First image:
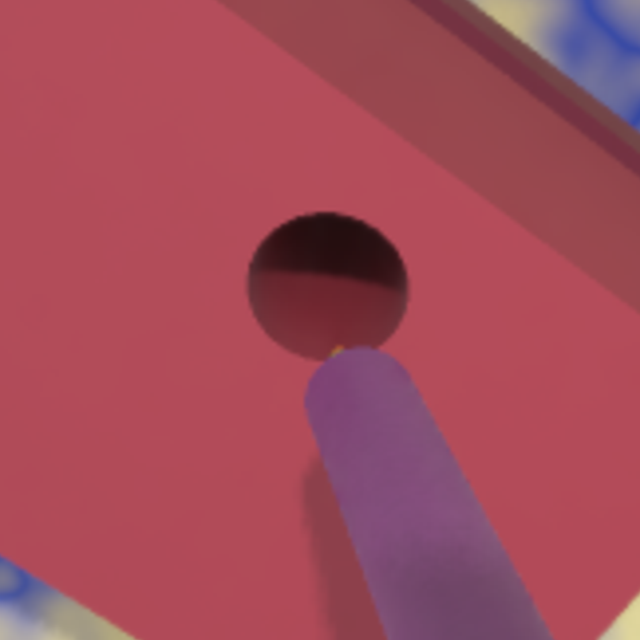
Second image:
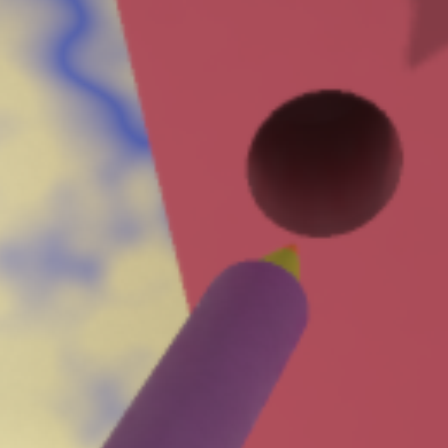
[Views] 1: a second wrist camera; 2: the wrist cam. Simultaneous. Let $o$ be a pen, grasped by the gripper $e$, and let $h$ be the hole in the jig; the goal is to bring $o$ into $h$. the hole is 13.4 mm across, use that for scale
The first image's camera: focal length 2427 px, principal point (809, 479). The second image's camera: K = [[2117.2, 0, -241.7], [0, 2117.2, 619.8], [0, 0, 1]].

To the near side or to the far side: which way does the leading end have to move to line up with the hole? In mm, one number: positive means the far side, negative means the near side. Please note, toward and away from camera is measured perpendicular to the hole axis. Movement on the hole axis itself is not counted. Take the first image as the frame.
2.6
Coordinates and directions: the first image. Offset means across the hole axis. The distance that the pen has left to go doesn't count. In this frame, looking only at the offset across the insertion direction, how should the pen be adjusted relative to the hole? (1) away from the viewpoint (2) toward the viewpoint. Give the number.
1
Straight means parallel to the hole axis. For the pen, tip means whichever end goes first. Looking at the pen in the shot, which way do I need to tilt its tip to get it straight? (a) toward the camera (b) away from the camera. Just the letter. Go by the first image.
a
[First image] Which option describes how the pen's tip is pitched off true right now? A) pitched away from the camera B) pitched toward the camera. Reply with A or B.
A
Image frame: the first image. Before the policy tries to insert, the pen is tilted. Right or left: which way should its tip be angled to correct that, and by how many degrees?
Right, 7.9 degrees
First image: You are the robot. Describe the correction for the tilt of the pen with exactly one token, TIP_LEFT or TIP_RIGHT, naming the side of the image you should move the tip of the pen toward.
TIP_RIGHT
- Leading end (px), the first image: (338, 352)
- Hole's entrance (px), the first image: (328, 288)
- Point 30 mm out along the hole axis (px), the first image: (303, 425)
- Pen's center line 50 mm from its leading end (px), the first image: (432, 559)
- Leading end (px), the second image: (293, 247)
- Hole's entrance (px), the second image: (324, 164)
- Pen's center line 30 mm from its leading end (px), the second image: (210, 386)
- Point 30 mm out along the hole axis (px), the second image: (336, 281)
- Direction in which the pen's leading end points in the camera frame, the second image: [0.39, -0.46, 0.80]
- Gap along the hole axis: 20.9 mm
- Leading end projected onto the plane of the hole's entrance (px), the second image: (288, 170)
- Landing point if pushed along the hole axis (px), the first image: (353, 263)
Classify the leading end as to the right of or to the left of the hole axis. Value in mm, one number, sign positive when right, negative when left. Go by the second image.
-3.1
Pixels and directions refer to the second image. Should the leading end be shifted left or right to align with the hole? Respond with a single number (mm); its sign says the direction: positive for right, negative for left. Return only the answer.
3.1
